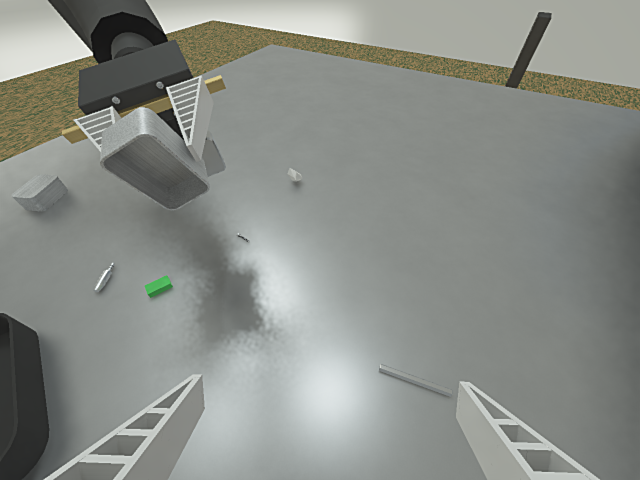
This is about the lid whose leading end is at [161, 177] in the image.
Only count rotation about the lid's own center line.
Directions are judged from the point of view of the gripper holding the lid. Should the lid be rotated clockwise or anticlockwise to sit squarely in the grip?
anticlockwise
